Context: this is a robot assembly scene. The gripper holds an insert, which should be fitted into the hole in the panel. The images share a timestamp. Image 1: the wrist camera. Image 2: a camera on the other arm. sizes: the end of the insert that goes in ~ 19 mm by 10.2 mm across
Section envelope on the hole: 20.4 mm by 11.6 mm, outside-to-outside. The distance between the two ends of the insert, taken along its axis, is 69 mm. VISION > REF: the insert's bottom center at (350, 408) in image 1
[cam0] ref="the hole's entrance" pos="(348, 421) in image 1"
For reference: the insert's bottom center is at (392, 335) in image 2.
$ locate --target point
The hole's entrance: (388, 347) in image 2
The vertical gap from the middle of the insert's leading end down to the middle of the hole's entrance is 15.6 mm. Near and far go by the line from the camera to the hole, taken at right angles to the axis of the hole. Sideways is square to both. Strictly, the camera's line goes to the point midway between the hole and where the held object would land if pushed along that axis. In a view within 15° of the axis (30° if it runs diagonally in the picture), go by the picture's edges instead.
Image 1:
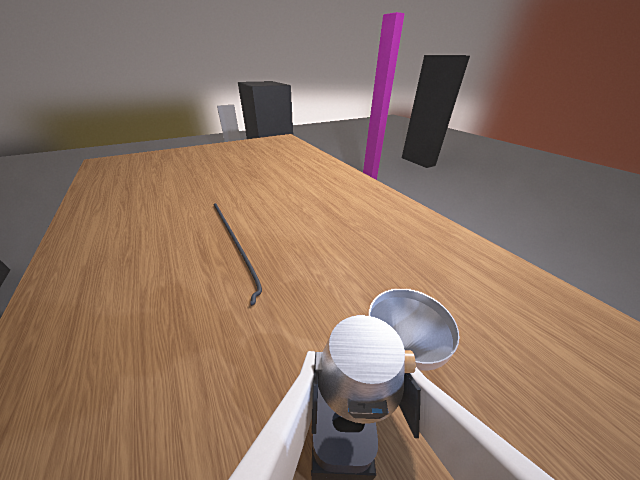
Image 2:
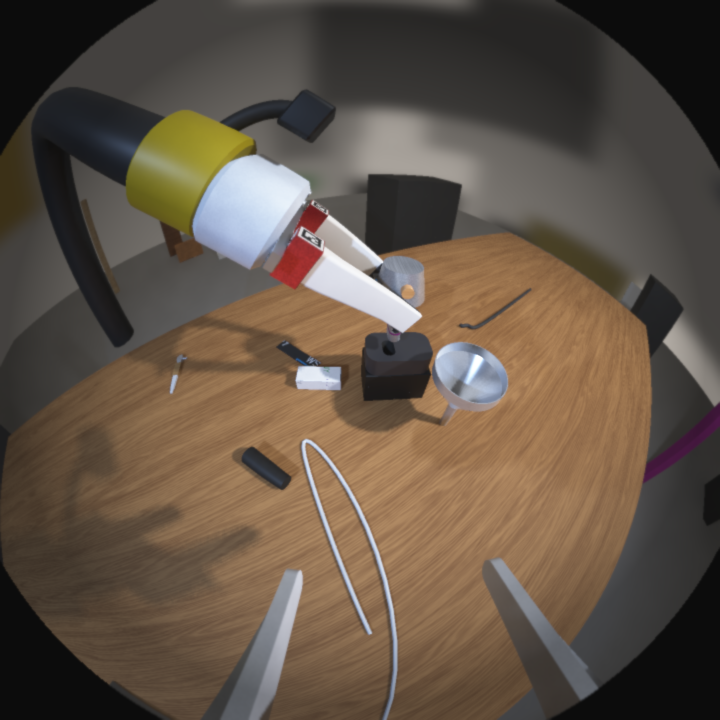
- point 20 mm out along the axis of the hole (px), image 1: (351, 409)
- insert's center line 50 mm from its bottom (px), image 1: (360, 367)
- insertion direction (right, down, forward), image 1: [-0.01, 0.78, 0.62]
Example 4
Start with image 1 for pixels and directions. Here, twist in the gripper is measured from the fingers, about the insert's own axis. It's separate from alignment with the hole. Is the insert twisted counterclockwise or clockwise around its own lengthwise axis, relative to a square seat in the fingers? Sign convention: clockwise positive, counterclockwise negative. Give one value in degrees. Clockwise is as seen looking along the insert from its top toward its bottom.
0
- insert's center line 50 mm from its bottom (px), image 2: (400, 286)
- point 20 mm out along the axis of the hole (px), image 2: (391, 331)
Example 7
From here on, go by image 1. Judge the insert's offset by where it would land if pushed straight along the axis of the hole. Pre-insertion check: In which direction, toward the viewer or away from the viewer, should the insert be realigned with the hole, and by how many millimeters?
Toward the viewer, 1.9 mm
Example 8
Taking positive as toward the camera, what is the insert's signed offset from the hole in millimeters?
-1.9 mm
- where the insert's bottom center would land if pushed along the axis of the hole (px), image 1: (348, 417)
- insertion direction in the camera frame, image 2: [-0.03, 0.68, 0.73]
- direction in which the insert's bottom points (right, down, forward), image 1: [-0.01, 0.78, 0.62]
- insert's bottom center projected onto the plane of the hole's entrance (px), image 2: (390, 347)
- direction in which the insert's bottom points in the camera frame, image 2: [-0.03, 0.68, 0.73]
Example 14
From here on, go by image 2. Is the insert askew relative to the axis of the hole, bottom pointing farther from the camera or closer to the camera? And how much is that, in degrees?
0°
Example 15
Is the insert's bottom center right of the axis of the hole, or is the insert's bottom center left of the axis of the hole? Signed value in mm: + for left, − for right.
-1.9
